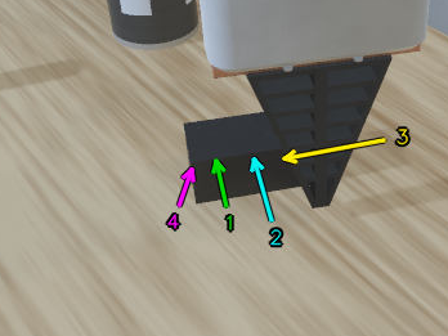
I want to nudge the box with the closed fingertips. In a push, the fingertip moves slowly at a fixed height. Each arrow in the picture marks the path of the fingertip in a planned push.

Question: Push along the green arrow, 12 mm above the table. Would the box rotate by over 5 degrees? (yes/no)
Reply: yes
